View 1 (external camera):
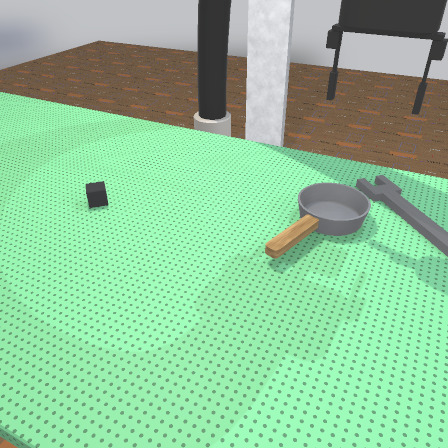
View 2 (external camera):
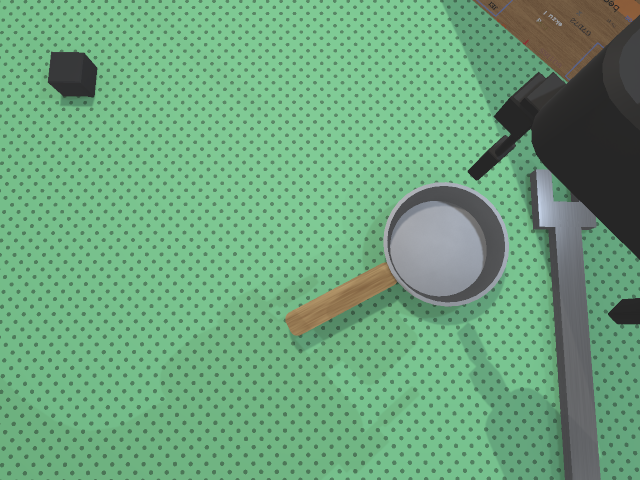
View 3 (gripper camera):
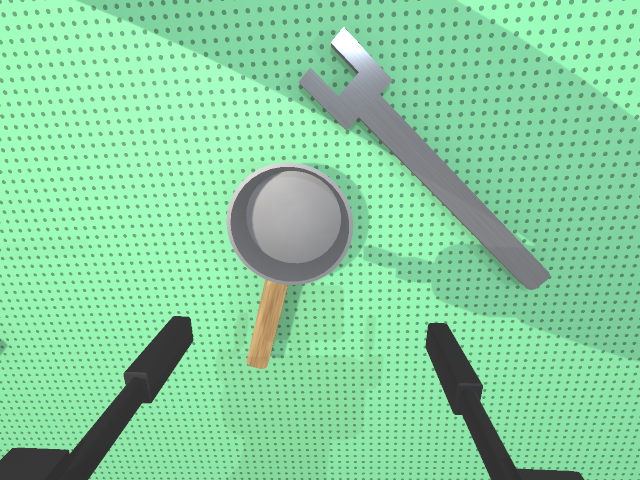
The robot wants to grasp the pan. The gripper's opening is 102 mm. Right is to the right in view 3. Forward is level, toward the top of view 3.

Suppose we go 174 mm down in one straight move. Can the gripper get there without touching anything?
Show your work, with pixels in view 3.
Path of the gripper's tip: (307, 332) to (322, 225)
Height above the table: 189 mm to 16 mm
Nothing is in the way.
Answer: Yes
